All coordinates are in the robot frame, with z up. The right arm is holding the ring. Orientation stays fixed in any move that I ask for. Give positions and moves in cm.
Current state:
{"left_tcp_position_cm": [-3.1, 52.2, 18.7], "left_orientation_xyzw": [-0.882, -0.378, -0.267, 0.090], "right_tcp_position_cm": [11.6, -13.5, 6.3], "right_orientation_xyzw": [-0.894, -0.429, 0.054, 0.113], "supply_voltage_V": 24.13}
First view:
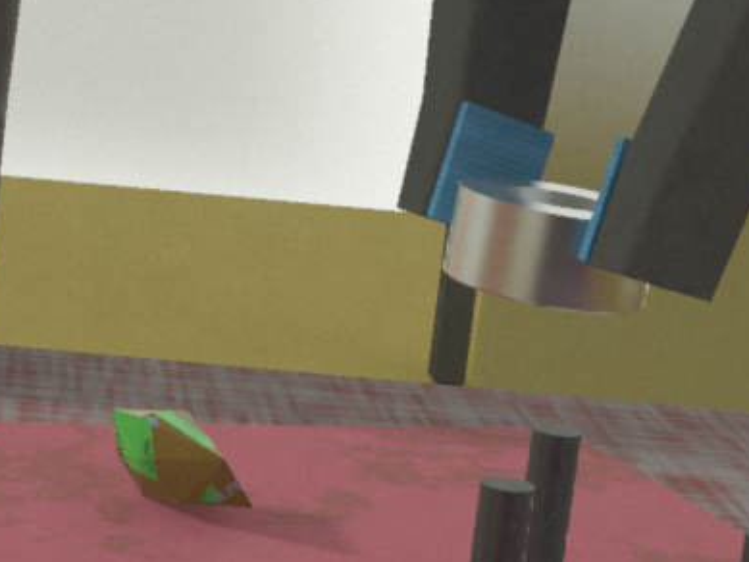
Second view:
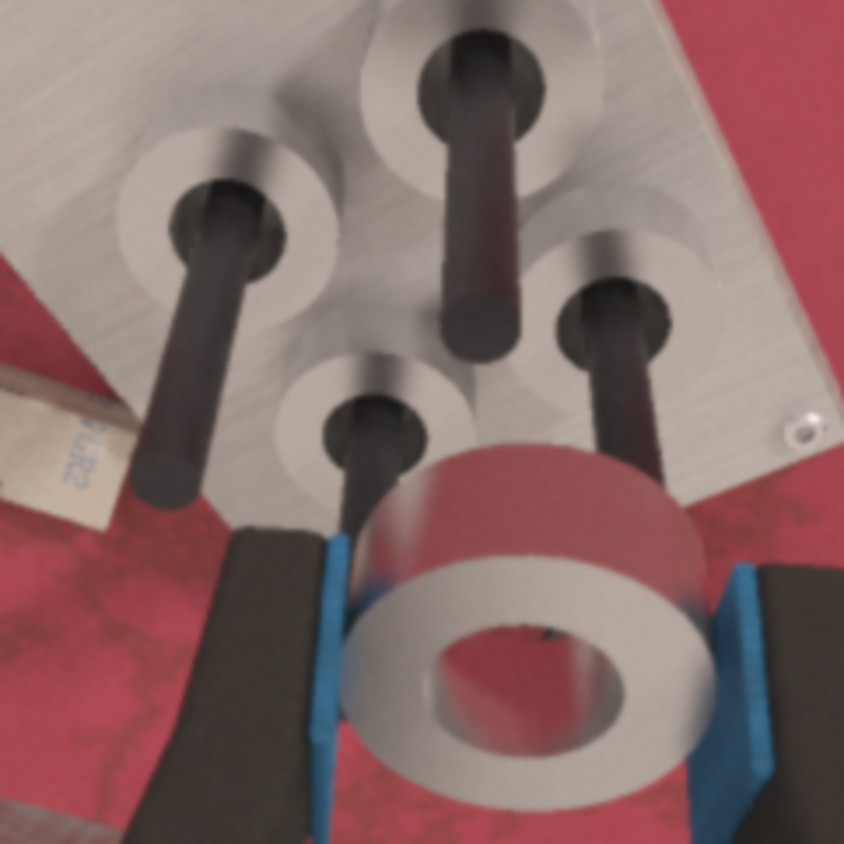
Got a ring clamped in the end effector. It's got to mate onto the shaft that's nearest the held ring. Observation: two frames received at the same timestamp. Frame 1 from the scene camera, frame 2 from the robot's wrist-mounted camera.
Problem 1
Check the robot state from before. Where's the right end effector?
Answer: [11.6, -13.5, 6.3]
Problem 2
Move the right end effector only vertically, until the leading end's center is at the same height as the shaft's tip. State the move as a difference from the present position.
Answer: [0.0, 0.0, -2.5]
